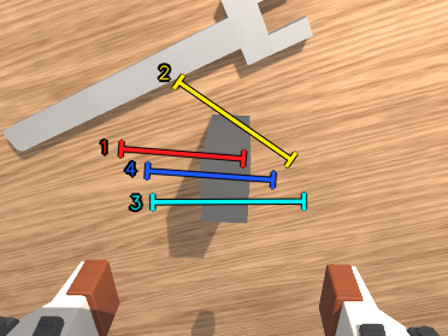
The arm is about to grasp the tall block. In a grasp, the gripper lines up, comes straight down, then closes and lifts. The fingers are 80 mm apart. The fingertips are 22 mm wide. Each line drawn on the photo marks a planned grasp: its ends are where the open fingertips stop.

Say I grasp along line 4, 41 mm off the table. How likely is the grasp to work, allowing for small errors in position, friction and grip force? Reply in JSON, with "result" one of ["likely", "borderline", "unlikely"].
{"result": "likely"}
